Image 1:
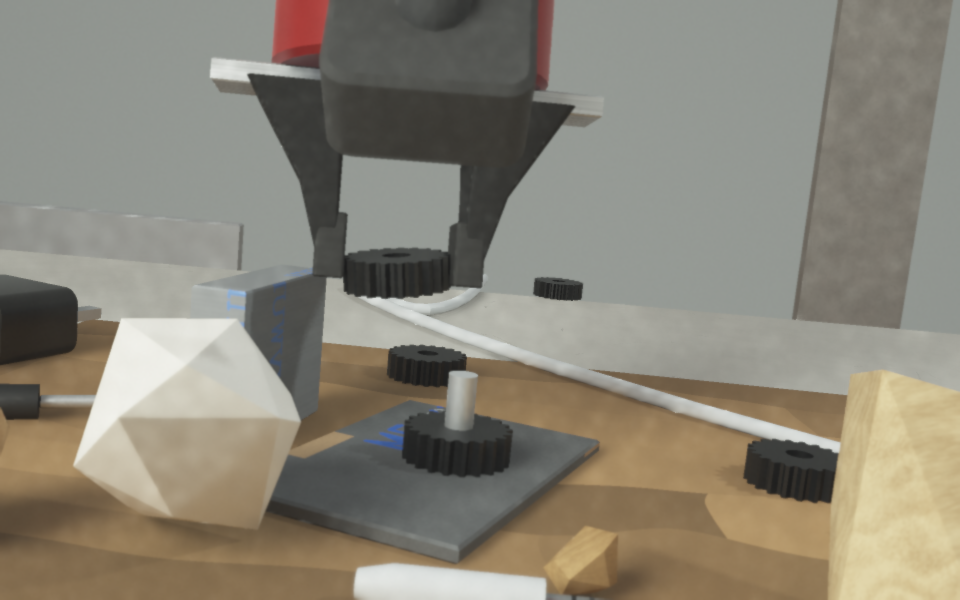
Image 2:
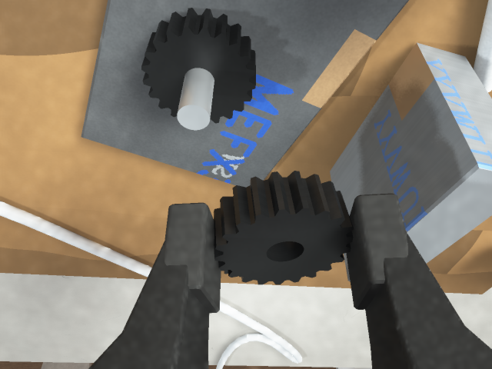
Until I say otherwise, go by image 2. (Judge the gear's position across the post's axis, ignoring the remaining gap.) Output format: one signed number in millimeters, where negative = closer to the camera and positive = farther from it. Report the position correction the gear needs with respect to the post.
-10.5
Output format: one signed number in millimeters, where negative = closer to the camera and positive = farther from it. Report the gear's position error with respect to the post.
10.5
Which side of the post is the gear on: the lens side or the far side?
the far side
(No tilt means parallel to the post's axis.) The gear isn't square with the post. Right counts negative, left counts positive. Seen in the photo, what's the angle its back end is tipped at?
-6°
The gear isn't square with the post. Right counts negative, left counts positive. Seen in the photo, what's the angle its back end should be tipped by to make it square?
6°
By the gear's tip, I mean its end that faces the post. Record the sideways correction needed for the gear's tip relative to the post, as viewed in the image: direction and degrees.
Right, 6°
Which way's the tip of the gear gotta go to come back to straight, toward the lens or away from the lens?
Toward
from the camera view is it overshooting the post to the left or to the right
to the right
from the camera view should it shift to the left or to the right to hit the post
to the left
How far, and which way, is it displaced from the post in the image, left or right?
20.8 mm right
